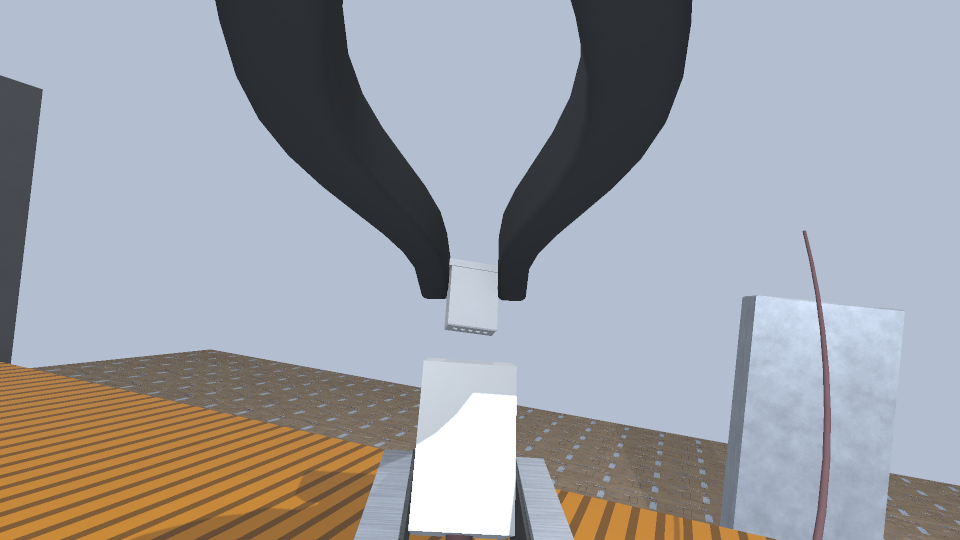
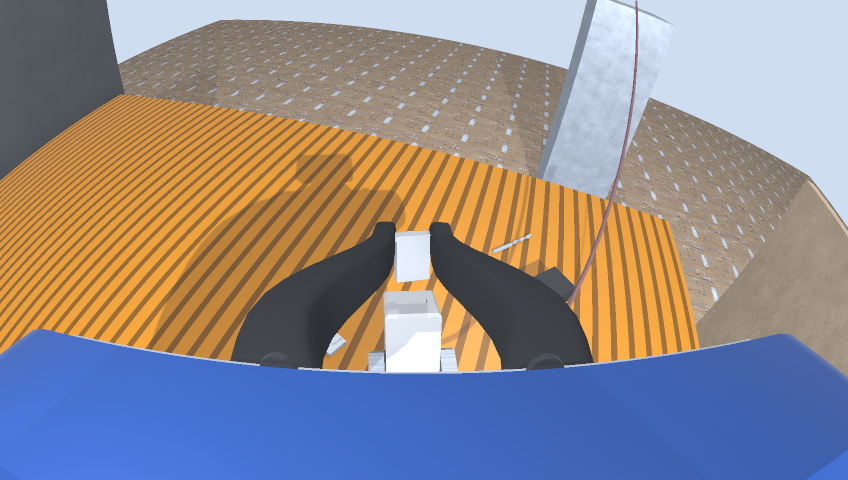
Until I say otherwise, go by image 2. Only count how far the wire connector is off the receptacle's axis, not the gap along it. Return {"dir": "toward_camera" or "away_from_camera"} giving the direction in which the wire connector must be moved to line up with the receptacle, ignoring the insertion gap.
{"dir": "away_from_camera"}

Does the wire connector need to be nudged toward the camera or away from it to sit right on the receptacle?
Away from it

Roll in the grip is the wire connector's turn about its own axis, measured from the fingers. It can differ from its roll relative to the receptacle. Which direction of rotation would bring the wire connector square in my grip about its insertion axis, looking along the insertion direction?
Clockwise

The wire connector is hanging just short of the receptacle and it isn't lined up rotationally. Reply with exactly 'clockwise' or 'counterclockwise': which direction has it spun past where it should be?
counterclockwise
